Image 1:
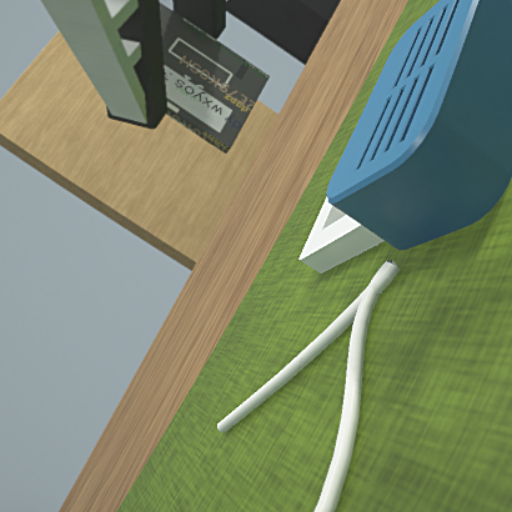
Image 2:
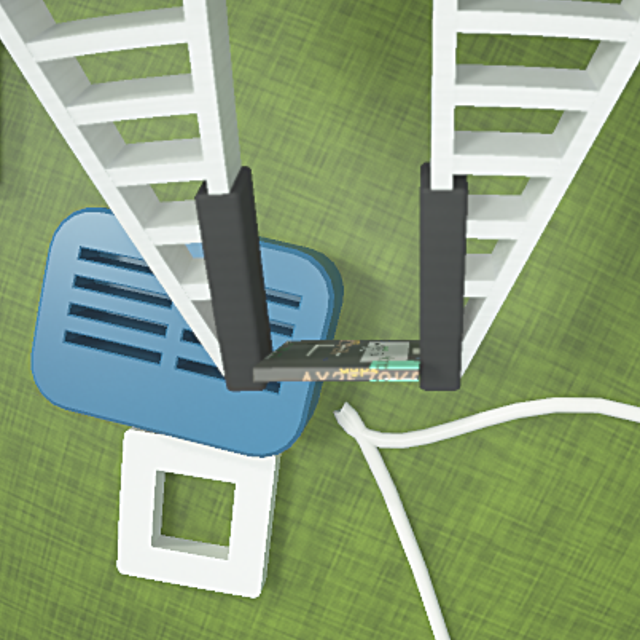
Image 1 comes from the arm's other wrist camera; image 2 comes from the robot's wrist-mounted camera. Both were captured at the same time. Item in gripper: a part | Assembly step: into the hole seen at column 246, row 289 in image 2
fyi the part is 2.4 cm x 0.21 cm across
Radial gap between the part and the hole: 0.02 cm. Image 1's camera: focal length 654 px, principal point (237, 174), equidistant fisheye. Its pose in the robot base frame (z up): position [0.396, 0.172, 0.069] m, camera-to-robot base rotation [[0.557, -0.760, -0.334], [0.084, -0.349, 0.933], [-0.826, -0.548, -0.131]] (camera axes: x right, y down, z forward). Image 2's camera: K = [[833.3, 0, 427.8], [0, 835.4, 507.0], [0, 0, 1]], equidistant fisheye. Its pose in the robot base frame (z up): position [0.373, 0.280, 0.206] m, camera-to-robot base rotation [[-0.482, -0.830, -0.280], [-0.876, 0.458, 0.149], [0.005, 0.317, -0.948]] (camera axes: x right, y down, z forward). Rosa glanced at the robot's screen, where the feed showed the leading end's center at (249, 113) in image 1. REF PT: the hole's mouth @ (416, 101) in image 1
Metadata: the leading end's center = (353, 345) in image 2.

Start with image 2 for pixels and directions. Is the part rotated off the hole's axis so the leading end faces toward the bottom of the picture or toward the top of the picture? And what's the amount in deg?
0°

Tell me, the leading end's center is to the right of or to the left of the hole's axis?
right

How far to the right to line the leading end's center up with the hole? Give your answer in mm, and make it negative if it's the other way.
-26.2

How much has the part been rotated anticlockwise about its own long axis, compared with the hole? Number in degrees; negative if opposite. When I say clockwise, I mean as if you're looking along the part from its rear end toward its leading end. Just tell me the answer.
15

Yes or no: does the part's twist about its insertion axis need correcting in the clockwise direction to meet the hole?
Yes

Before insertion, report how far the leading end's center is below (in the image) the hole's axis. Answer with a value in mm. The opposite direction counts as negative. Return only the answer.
8.7

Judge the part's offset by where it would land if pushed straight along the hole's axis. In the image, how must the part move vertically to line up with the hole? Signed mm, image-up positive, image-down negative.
+8.7 mm
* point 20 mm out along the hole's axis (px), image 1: (348, 51)
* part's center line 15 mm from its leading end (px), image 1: (188, 71)
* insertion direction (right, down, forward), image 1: [0.83, 0.55, 0.13]
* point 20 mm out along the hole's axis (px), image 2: (225, 296)
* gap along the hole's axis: 32.0 mm
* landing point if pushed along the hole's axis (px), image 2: (365, 326)
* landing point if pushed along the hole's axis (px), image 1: (373, 198)
